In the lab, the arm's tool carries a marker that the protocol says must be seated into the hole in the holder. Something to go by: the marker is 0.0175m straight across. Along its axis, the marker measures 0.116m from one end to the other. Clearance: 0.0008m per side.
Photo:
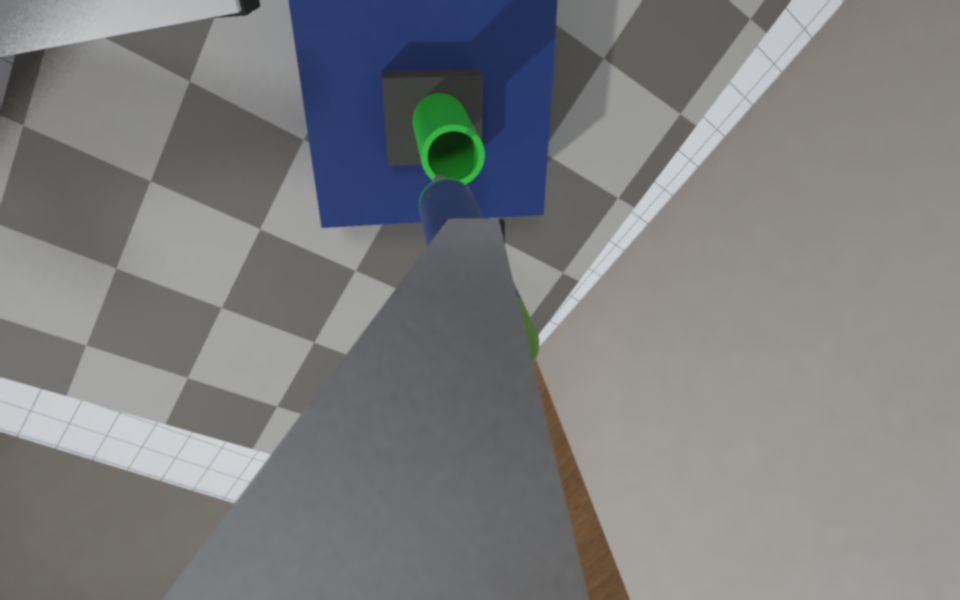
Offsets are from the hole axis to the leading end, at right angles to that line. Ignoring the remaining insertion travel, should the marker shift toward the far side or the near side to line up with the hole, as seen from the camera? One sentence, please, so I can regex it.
It should shift toward the near side.

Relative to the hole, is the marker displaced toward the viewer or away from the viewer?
Away from the viewer

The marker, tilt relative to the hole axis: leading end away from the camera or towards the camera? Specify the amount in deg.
4 degrees away

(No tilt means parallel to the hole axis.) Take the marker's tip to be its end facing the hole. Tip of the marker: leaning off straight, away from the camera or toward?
Away

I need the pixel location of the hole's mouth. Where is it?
[453, 156]

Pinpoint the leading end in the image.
[437, 176]

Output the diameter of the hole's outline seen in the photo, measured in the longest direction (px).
52

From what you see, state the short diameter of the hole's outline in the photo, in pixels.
50

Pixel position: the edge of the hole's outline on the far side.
[460, 179]

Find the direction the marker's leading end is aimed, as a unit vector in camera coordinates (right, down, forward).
[-0.17, -0.46, 0.87]

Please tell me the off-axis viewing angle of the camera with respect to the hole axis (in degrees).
19

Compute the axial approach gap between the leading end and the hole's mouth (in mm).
10

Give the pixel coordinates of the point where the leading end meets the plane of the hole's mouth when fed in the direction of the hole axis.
[434, 167]

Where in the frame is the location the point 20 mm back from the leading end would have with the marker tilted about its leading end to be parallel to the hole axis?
[443, 198]
